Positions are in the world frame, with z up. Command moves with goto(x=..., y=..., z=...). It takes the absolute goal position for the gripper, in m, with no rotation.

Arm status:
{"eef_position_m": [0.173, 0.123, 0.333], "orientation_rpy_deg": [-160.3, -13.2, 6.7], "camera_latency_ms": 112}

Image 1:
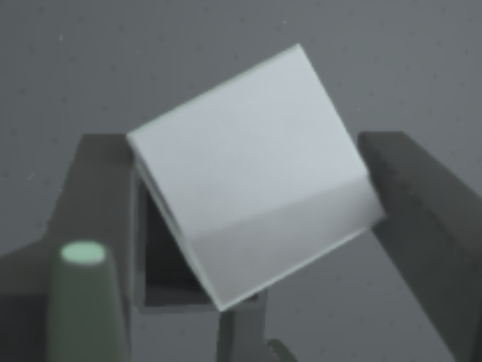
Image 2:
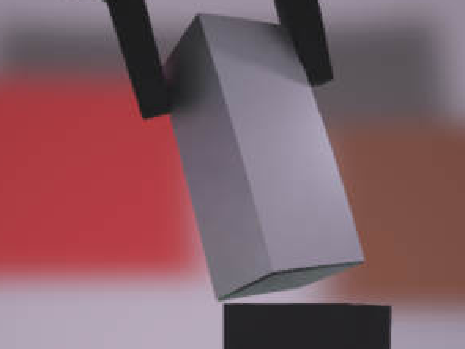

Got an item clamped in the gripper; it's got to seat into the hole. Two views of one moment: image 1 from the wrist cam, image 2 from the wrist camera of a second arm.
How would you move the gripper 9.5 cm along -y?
goto(x=0.173, y=0.028, z=0.333)
